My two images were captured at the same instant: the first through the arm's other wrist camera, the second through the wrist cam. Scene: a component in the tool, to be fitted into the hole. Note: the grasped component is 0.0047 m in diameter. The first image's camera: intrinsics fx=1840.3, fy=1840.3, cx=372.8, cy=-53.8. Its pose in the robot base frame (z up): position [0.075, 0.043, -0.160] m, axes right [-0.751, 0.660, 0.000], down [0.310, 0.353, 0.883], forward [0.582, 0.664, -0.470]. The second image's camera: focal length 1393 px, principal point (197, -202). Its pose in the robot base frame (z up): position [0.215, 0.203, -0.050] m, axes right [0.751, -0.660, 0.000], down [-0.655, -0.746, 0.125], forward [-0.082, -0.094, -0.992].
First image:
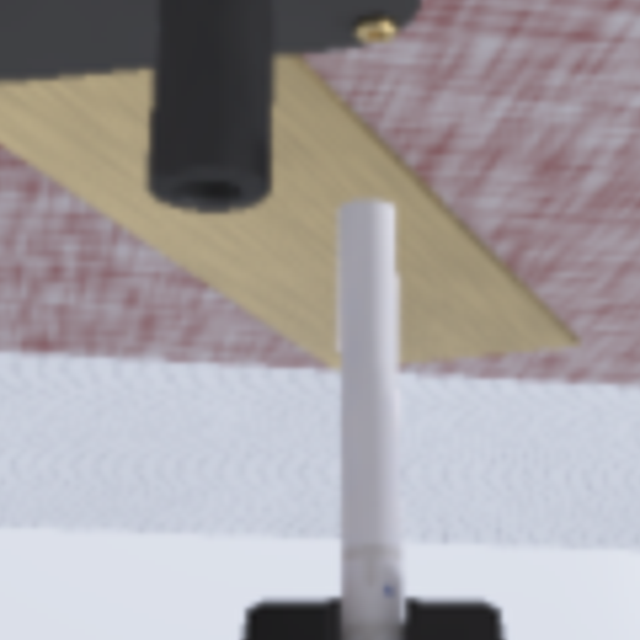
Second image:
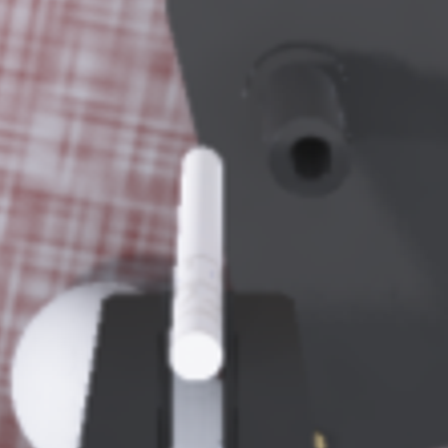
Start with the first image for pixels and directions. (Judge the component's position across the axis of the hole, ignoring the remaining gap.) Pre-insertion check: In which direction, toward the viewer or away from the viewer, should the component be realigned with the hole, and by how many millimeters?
Away from the viewer, 1.0 mm
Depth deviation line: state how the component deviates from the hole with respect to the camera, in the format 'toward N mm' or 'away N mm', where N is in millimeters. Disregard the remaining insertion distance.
toward 1.0 mm
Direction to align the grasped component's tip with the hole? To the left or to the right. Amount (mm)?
left, 13.4 mm
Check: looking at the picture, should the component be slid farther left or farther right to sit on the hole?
Farther left
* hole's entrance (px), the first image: (208, 193)
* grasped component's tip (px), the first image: (366, 209)
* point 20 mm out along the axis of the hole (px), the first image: (197, 430)
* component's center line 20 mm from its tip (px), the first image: (370, 449)
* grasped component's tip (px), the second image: (202, 166)
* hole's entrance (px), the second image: (310, 158)
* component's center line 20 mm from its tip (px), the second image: (199, 240)
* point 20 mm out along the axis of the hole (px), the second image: (325, 228)
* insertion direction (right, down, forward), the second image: [0.00, -0.12, 0.99]
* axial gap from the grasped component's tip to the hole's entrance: 1.6 mm
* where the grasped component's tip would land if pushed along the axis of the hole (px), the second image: (202, 161)
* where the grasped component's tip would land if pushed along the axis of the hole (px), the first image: (366, 191)
